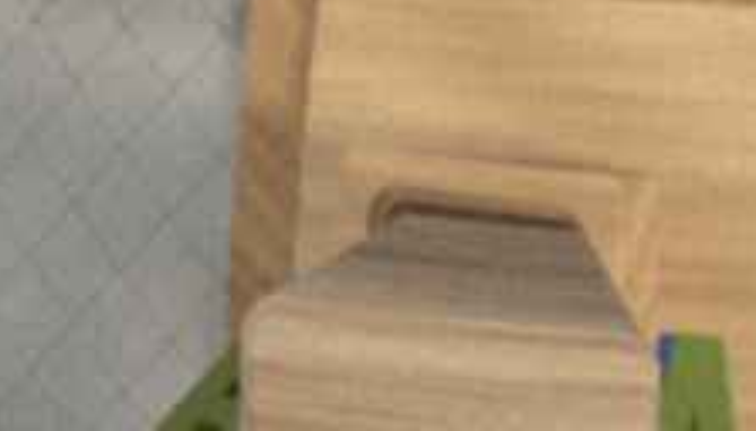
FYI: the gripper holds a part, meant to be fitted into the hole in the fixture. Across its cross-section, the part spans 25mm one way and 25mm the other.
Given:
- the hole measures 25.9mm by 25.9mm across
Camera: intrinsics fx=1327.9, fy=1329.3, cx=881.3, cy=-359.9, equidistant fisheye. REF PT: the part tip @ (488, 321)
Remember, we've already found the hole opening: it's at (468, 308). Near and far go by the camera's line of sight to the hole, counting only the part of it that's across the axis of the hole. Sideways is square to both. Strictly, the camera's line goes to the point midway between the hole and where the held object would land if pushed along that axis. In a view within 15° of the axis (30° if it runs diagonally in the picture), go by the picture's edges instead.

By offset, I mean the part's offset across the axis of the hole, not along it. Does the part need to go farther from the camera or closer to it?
Farther from the camera, by 3.6 mm.

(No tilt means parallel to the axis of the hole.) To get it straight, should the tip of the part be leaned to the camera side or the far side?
Lean it 18° to the camera side.

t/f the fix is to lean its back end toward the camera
false

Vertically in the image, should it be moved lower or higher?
Higher

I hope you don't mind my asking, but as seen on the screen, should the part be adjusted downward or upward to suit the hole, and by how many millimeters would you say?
Upward, 2.2 mm

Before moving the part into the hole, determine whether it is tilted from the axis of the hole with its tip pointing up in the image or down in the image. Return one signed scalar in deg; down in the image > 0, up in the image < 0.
-7

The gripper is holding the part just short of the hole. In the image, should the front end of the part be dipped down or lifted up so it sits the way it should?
down

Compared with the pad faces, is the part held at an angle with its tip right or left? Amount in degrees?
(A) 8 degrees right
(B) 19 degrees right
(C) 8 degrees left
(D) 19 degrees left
D
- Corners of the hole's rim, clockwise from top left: (382, 196), (571, 221), (562, 421), (371, 388)
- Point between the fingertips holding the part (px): (501, 322)
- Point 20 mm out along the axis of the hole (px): (404, 325)
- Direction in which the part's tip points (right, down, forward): [-0.25, 0.36, 0.90]
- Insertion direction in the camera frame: [0.07, 0.37, 0.93]
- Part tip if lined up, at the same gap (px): (456, 311)
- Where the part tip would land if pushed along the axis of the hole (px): (499, 317)
